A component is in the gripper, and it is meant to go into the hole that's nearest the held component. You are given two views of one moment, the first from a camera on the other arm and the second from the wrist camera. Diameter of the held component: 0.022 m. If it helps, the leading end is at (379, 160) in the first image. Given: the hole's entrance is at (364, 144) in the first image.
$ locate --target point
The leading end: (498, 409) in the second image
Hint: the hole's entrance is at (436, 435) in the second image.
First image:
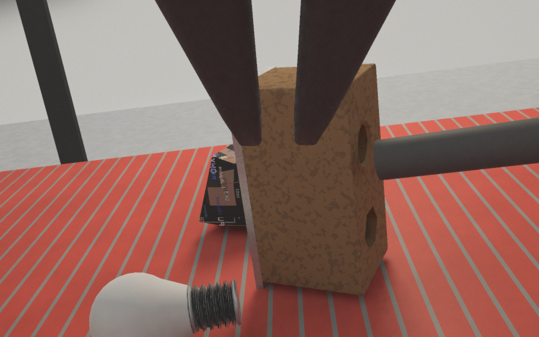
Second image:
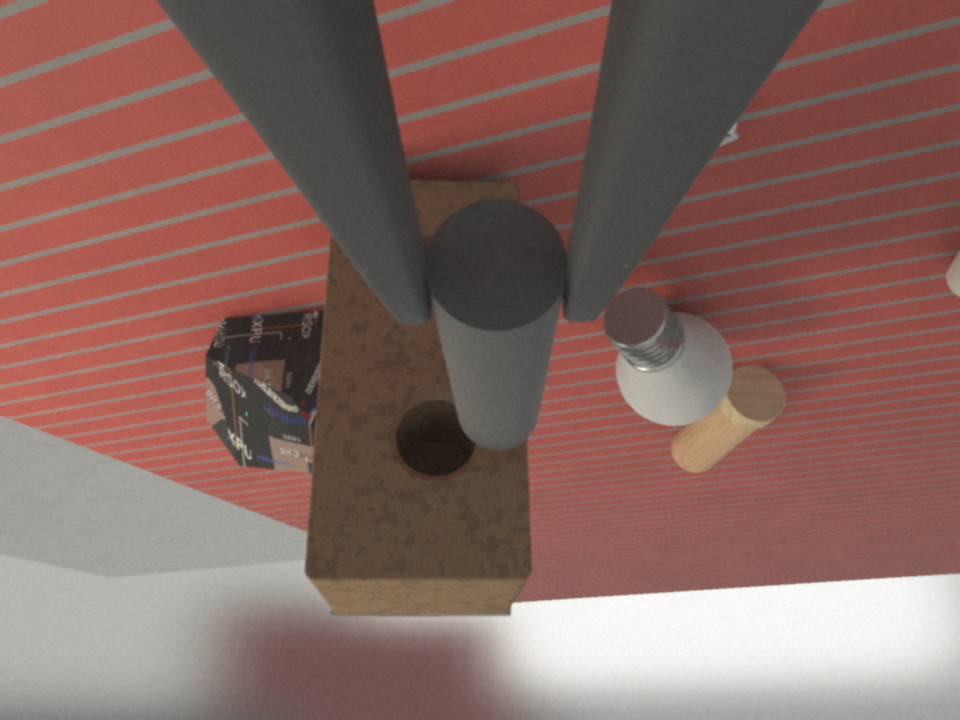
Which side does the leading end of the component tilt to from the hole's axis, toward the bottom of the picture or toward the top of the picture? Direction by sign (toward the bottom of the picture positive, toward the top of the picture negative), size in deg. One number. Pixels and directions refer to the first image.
9

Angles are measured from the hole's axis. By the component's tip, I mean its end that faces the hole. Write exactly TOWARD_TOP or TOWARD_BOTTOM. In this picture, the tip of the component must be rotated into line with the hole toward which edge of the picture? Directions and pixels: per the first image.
TOWARD_TOP

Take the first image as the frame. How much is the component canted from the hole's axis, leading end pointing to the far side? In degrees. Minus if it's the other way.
-1

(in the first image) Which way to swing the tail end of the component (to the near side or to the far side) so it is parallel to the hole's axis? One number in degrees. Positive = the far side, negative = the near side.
-1

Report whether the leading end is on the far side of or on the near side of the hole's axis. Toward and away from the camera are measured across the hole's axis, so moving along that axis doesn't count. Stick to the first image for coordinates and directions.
near side

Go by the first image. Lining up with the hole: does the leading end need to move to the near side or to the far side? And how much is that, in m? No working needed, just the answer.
0.0144 m to the far side
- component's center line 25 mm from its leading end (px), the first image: (426, 154)
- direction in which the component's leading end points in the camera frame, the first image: [-0.90, 0.12, 0.42]
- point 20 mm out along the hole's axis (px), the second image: (436, 409)
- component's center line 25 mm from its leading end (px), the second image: (498, 386)
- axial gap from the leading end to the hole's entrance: 0.0124 m
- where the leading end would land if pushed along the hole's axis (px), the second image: (495, 425)
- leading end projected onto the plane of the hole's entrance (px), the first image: (356, 159)

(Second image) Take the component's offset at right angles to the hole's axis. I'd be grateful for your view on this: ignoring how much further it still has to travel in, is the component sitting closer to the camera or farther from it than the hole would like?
farther
